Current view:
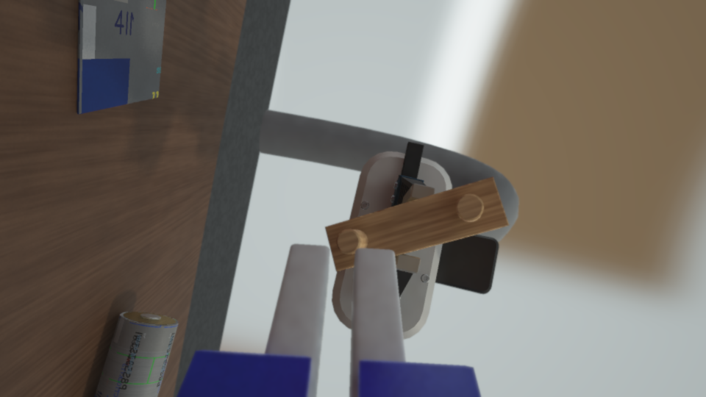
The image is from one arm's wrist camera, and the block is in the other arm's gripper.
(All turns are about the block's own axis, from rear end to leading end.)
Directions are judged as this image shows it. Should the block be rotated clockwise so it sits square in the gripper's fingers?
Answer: Yes
